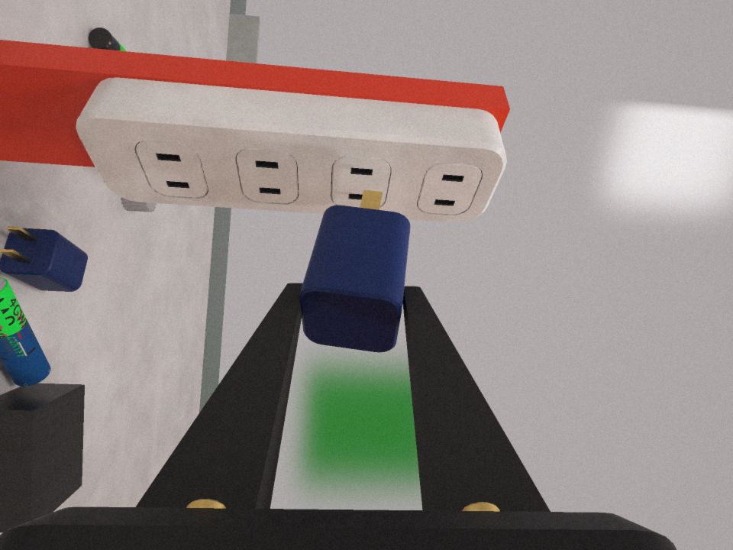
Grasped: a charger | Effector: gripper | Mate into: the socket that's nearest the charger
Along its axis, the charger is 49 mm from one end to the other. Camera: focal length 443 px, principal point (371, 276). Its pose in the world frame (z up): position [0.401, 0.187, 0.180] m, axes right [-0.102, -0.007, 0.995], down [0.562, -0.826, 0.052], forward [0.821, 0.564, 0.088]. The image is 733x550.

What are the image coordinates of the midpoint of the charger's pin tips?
(372, 206)

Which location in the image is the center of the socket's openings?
(360, 184)

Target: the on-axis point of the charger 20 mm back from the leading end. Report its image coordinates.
(364, 247)

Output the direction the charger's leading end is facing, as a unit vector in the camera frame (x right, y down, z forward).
[0.13, -0.75, 0.65]

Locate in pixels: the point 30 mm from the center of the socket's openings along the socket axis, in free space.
(359, 249)

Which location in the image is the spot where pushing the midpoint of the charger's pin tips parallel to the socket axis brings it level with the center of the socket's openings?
(371, 179)

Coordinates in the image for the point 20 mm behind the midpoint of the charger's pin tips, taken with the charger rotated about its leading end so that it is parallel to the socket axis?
(372, 252)

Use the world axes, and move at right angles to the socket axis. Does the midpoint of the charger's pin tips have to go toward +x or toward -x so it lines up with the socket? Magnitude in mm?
3.0 mm +x

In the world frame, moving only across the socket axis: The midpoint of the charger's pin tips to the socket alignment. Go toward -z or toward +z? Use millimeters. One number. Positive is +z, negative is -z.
-4.0

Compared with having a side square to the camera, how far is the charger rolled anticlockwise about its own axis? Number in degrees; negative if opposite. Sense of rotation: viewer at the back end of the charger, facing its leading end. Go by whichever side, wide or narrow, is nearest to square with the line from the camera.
5

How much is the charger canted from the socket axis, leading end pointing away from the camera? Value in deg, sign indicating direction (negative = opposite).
6

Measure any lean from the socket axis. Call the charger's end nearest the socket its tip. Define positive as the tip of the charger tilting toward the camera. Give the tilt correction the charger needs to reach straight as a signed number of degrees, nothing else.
6

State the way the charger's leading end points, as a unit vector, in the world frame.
[0.10, 0.98, 0.14]

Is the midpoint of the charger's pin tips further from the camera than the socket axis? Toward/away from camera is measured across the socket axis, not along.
no

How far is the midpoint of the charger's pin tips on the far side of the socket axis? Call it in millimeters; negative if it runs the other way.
-2.7

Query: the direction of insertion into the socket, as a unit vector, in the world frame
[0.00, 1.00, 0.00]

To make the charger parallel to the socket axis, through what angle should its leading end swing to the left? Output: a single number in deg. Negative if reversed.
8

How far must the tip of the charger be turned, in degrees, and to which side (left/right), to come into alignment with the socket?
8 degrees, left
